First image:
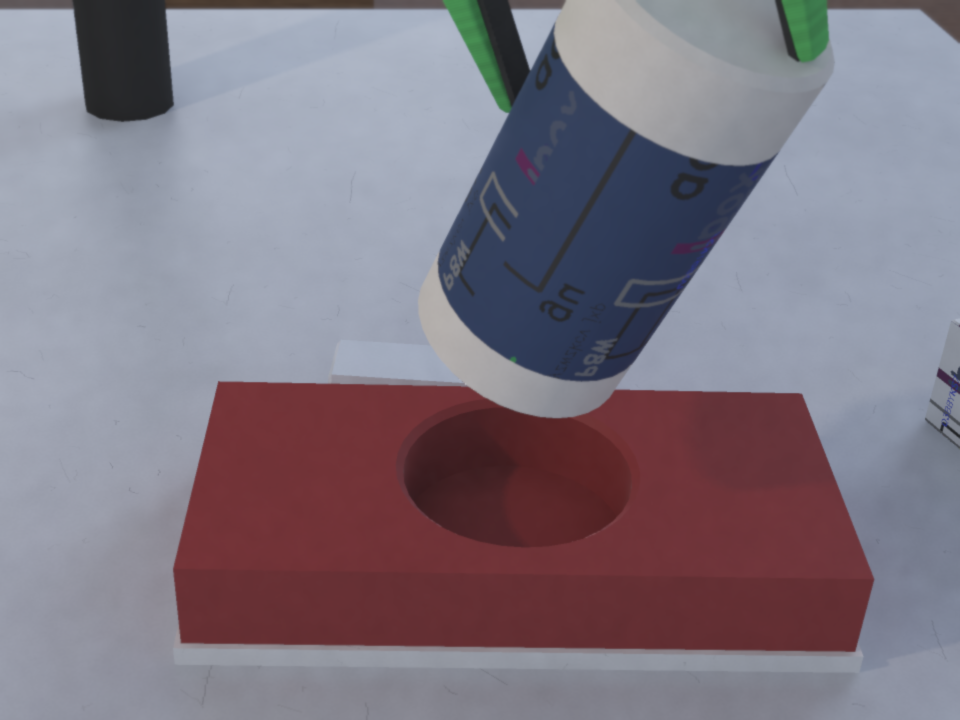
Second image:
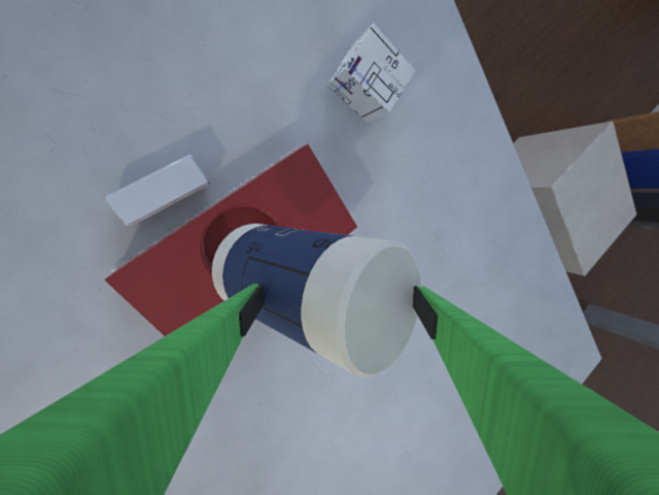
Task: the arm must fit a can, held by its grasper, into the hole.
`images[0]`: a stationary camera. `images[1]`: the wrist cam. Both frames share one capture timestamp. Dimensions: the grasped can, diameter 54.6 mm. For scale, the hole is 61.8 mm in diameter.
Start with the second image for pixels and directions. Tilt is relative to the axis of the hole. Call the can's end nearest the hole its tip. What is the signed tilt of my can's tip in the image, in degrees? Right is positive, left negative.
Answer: -23°
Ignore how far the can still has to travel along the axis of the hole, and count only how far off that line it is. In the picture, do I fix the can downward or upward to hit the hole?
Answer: Fix it upward in the picture.
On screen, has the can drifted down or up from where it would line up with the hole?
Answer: Down
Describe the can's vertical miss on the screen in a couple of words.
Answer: Too far down
